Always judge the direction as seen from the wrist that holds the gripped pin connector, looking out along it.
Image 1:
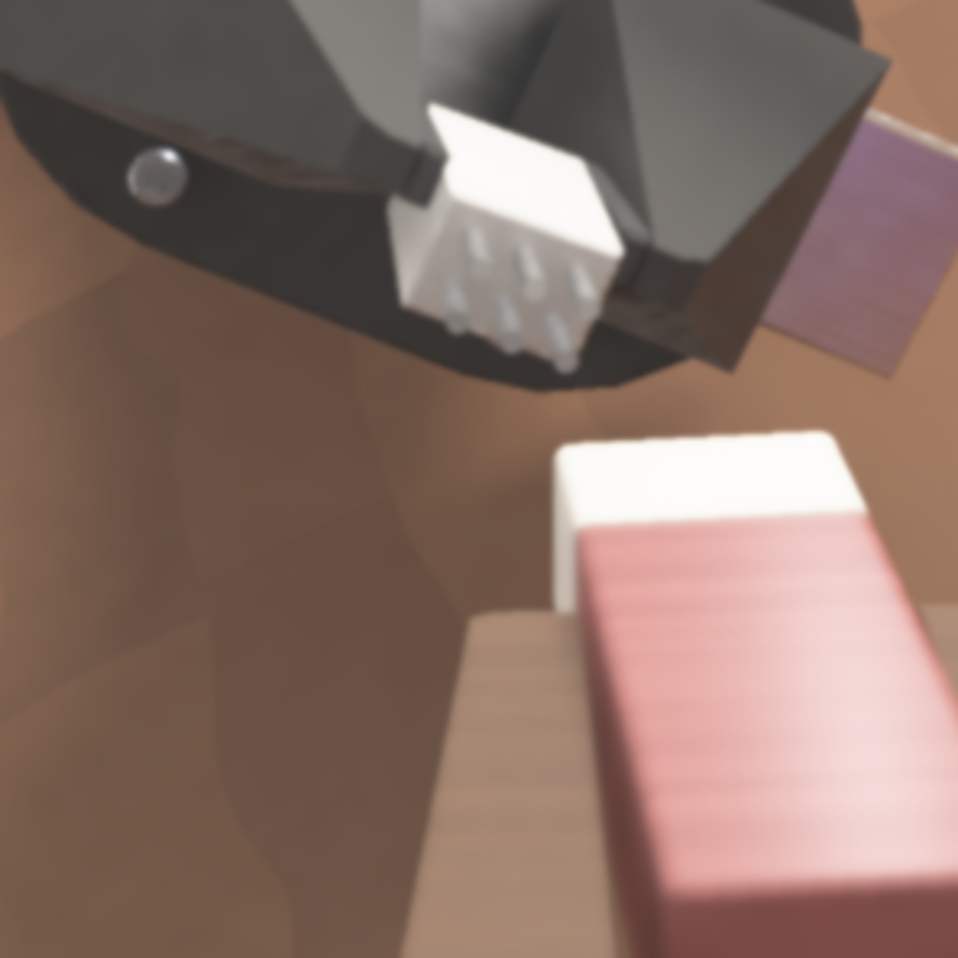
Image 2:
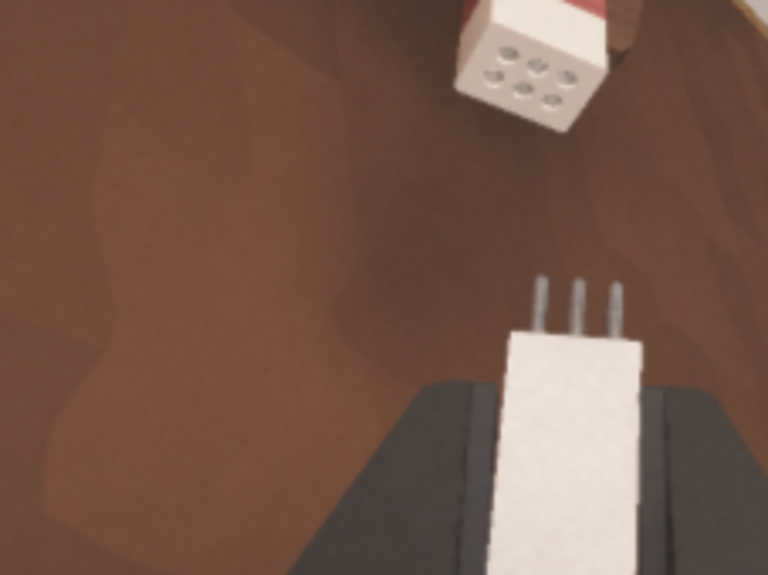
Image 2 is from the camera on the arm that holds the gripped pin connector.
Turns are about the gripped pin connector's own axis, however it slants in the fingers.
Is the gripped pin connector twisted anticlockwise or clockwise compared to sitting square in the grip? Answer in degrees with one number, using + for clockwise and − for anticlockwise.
3
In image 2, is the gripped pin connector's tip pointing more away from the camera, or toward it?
Away
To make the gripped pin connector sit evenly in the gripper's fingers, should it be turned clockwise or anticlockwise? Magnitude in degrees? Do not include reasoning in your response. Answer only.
3° anticlockwise
